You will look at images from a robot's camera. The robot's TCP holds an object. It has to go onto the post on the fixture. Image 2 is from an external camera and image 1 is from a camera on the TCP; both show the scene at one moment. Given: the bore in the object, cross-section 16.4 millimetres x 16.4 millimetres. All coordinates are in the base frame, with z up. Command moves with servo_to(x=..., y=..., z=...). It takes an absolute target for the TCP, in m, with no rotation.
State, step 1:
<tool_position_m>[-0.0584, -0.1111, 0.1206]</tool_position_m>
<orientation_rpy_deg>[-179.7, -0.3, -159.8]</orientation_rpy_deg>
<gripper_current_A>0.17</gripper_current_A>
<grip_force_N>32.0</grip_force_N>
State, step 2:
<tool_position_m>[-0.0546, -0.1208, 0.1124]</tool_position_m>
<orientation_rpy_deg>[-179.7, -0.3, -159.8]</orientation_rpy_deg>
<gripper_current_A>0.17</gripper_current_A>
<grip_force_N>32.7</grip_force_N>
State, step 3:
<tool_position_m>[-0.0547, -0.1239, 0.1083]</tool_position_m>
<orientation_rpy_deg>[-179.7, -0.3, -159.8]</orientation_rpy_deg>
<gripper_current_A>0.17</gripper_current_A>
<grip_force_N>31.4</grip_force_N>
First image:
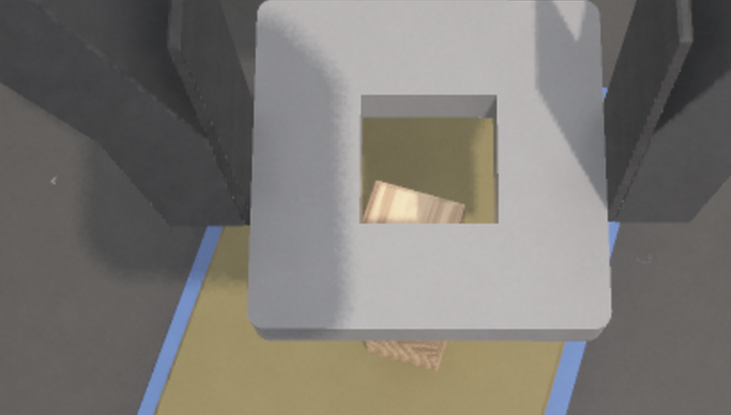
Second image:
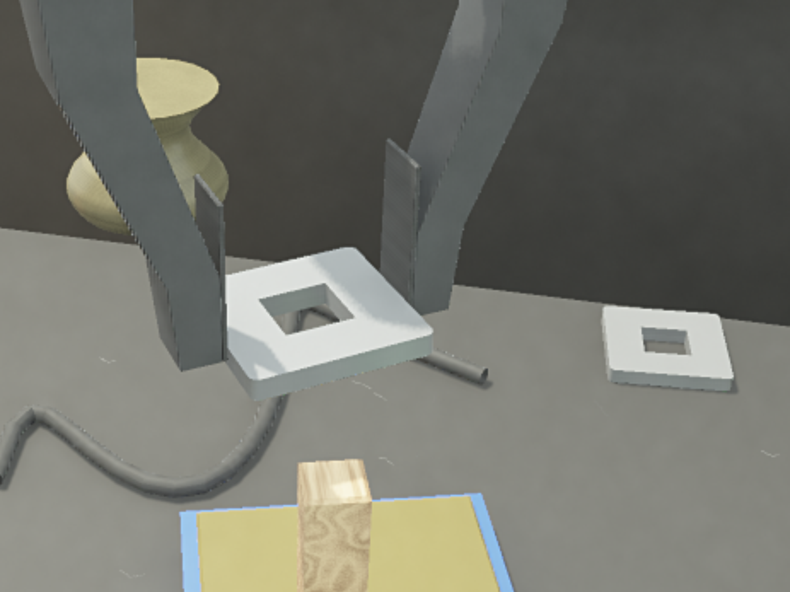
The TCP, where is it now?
[-0.0547, -0.1239, 0.1083]
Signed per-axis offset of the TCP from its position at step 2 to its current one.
[-0.0001, -0.0031, -0.0041]
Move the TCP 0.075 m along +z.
servo_to(x=-0.0547, y=-0.1239, z=0.1833)
